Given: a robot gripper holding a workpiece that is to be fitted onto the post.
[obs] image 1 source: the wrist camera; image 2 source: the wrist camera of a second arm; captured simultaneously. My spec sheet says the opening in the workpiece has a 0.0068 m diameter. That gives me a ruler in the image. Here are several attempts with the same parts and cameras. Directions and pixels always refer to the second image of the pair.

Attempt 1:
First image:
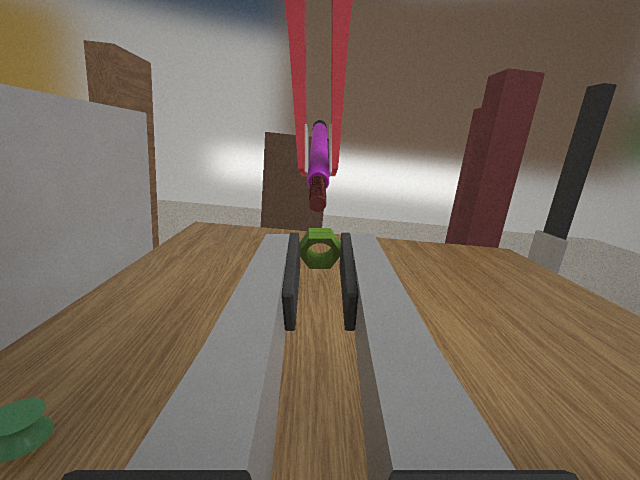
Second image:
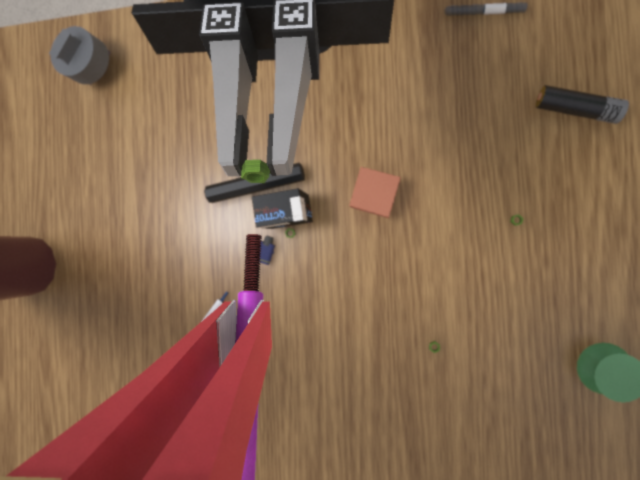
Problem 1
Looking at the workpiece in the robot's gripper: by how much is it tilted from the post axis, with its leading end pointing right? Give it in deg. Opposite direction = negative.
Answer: -0.6
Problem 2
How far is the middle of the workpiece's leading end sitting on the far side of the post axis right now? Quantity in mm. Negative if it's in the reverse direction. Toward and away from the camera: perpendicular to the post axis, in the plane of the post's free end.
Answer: 0.9
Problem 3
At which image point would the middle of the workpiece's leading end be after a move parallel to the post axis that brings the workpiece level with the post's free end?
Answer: [251, 236]
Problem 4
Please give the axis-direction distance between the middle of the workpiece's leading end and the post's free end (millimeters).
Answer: 23.3 mm

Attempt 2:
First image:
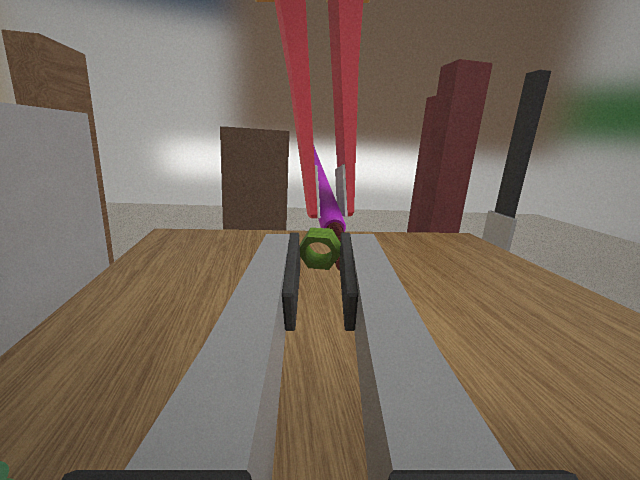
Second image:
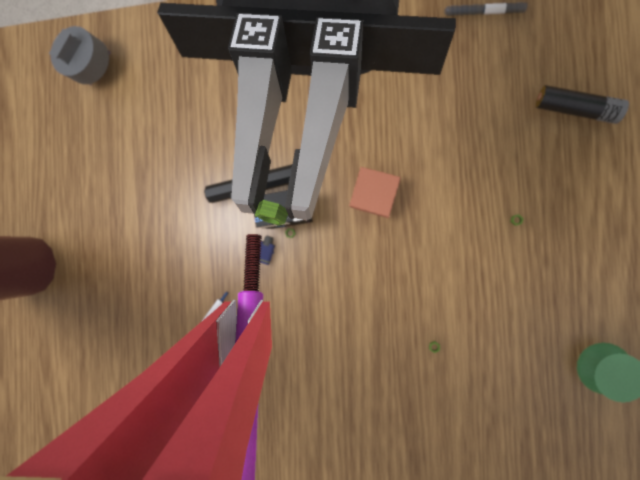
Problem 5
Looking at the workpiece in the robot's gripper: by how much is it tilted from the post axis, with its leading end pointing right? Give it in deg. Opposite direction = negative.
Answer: -15.3
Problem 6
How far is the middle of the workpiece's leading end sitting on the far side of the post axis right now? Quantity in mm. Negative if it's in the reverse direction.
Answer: -11.3
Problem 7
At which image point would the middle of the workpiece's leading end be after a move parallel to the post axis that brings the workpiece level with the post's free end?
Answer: [269, 227]
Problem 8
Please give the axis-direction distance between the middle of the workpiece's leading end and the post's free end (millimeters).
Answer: 2.8 mm

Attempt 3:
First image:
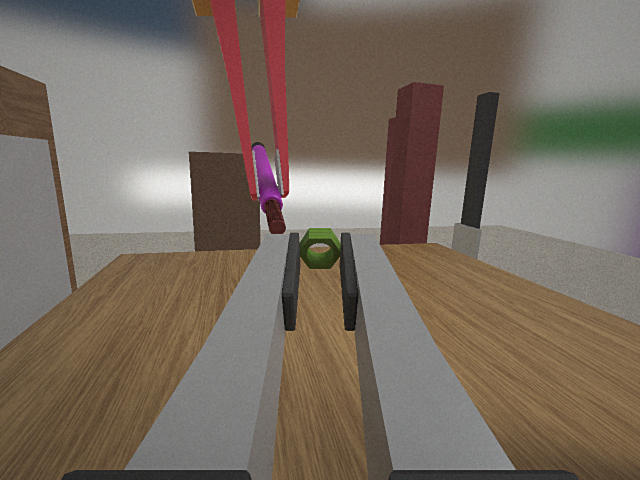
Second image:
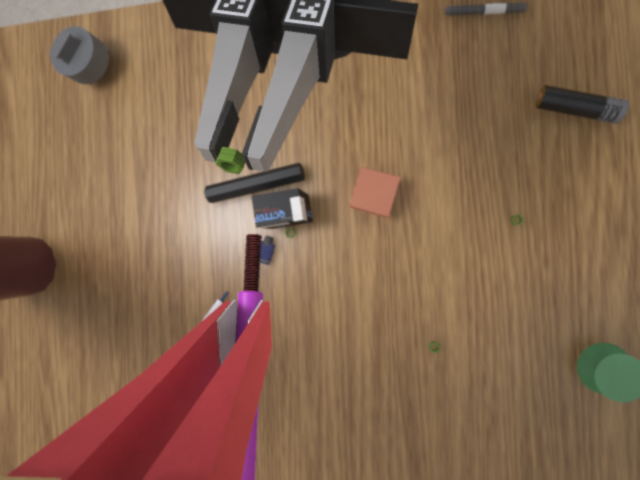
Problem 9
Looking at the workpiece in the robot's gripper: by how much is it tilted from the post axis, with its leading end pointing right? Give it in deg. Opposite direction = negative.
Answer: -13.9
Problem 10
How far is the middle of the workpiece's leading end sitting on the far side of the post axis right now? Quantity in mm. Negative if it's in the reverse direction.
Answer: -3.7
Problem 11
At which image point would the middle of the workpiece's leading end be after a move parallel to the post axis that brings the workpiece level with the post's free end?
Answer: [224, 231]
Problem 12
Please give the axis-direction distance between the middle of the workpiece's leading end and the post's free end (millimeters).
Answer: 24.7 mm

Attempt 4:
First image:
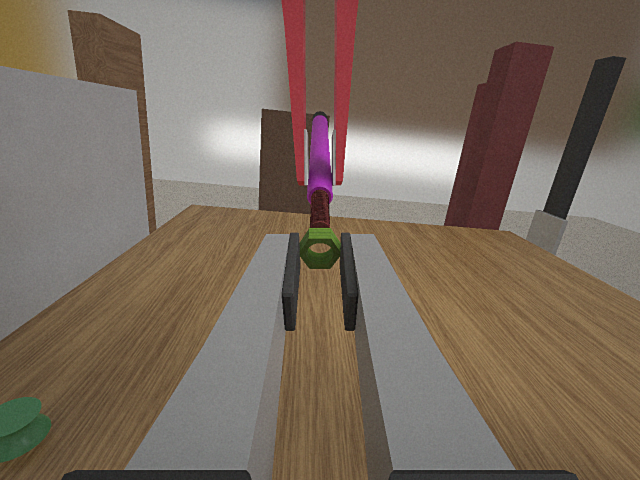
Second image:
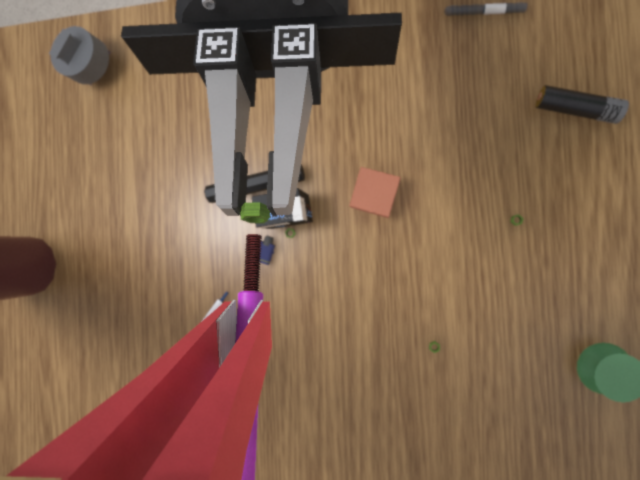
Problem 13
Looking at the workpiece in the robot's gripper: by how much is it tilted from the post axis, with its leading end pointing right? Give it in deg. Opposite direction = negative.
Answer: 0.0
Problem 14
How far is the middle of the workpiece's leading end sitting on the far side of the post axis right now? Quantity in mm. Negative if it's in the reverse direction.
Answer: 0.0
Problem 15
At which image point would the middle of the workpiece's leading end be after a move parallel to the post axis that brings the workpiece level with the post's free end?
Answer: [254, 235]
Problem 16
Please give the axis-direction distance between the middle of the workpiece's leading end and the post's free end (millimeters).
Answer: 6.1 mm
